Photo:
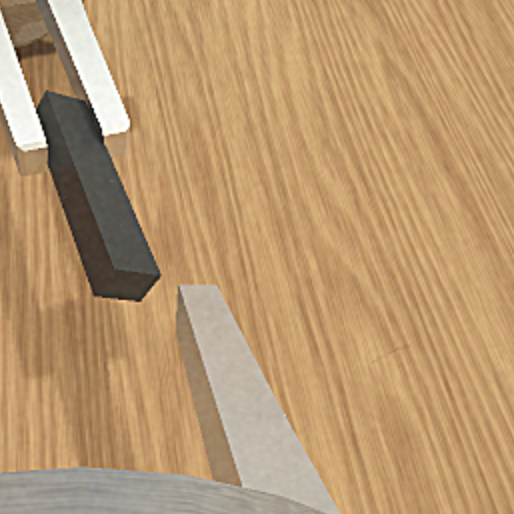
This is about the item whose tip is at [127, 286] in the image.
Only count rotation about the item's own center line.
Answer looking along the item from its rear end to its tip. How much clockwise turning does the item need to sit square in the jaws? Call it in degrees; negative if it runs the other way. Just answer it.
+30
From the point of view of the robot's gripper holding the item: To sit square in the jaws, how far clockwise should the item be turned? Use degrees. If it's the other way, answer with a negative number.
+30
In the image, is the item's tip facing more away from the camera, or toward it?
Toward
